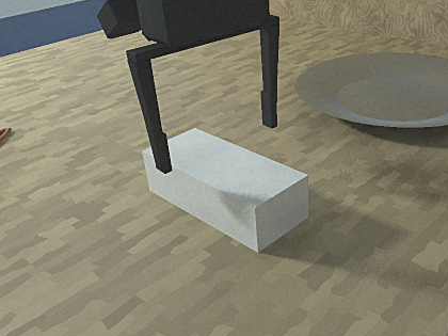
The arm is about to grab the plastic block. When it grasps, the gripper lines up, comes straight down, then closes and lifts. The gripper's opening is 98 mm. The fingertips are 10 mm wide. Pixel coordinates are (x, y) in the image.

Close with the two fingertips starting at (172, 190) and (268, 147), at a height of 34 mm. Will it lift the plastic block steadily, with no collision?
Yes
